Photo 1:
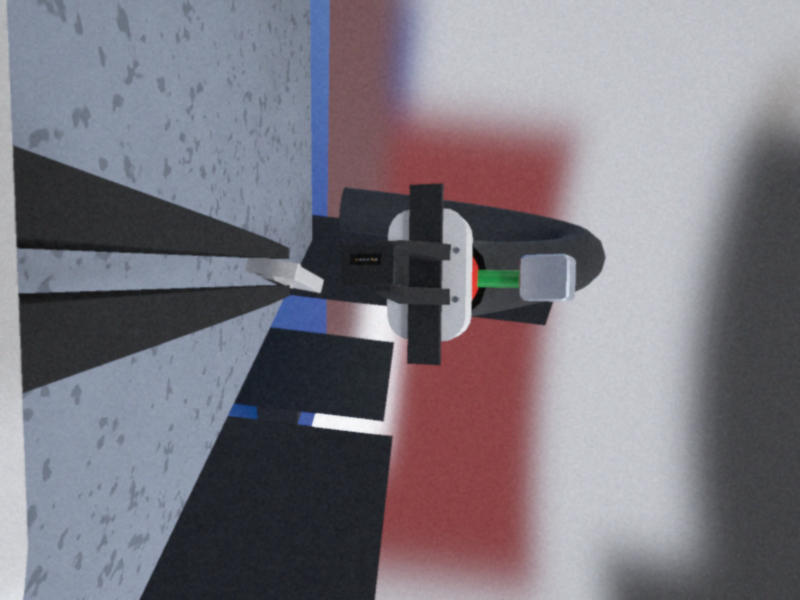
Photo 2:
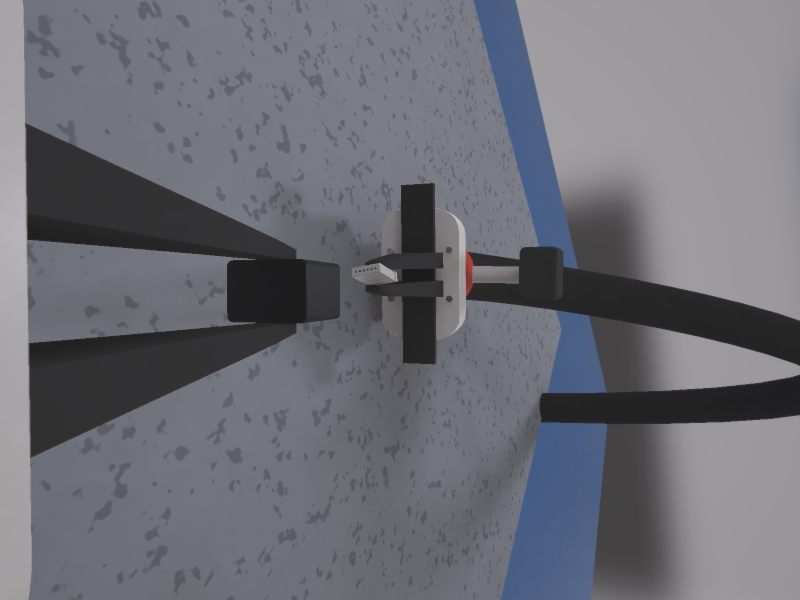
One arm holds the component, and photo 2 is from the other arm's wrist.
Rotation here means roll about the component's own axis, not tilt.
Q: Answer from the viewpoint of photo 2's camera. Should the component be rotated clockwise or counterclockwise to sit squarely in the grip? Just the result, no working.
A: Clockwise
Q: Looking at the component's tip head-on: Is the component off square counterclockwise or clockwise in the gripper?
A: Counterclockwise
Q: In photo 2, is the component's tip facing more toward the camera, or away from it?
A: Toward
